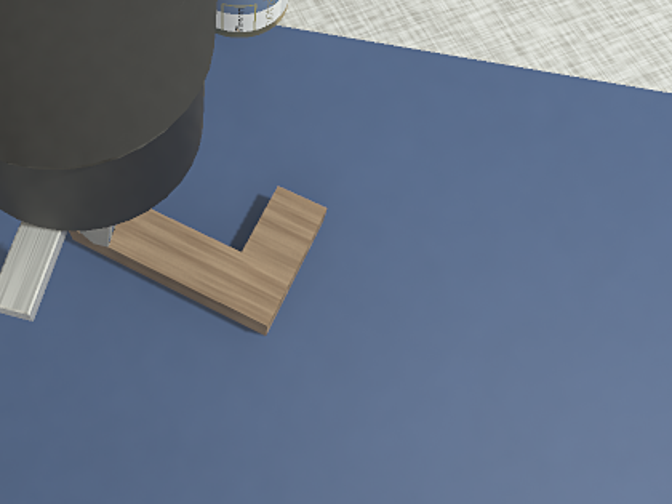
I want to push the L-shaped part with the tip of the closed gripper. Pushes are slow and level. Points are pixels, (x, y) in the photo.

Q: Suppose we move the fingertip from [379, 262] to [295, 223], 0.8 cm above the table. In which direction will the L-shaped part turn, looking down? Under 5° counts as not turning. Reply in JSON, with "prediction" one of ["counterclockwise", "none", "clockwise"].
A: {"prediction": "counterclockwise"}
